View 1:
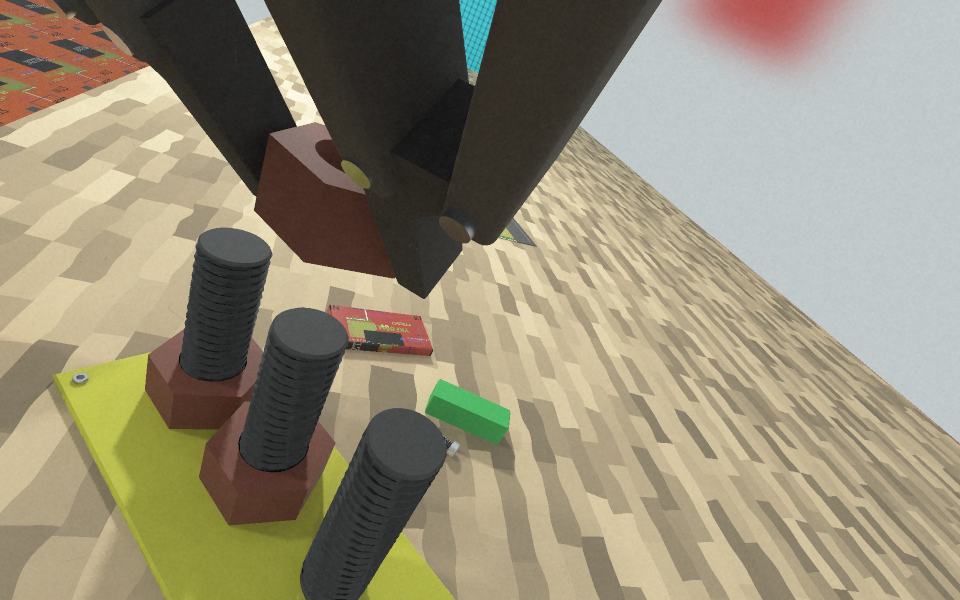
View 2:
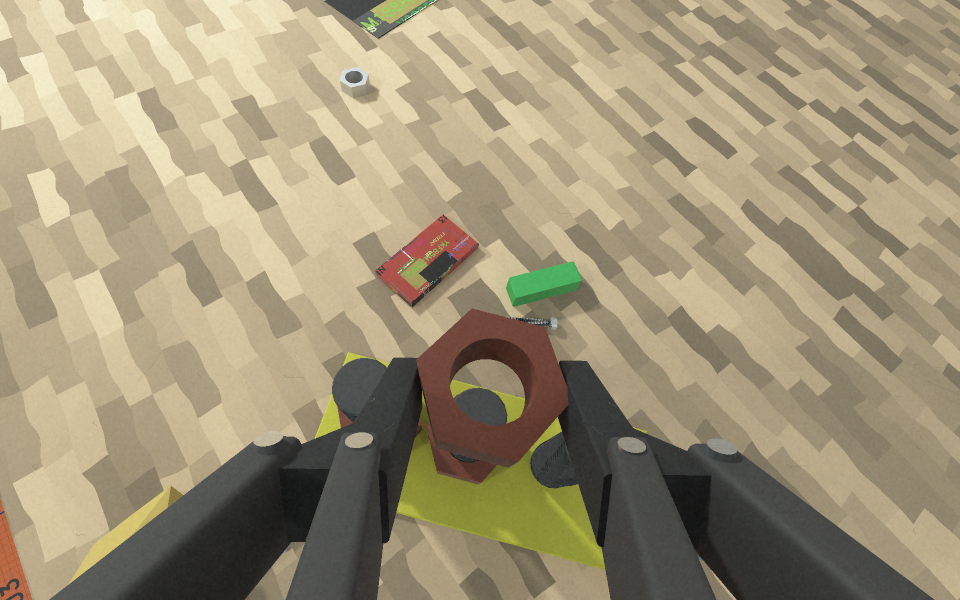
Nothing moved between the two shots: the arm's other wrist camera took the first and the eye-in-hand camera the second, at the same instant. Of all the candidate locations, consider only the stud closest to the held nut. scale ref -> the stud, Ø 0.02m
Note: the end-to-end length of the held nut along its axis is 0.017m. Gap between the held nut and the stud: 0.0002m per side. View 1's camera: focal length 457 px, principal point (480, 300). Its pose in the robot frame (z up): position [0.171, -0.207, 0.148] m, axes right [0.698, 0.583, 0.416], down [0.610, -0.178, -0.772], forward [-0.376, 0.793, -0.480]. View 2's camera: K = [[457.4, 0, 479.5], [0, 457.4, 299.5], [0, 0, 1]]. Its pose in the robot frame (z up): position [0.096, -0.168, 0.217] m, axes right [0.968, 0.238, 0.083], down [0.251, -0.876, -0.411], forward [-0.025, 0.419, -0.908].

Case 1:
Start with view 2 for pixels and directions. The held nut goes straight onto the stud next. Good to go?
Yes. It's lined up and straight, so guide it straight on.
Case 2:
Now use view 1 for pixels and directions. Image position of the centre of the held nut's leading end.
(343, 231)
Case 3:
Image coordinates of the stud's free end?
(311, 330)
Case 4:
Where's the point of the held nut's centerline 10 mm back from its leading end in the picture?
(355, 192)
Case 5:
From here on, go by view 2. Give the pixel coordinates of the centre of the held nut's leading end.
(486, 396)
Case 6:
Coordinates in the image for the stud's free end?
(478, 416)
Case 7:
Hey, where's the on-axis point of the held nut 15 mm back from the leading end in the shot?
(492, 382)
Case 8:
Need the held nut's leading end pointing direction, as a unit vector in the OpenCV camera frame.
[-0.08, 0.41, 0.91]
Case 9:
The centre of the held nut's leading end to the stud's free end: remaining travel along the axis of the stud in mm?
30.2 mm
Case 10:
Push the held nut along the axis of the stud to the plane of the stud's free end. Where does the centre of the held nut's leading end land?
(477, 416)
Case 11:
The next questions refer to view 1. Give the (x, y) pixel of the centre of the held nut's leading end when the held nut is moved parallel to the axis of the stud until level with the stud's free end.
(311, 330)
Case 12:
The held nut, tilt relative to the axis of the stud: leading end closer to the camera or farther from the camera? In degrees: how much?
0 deg
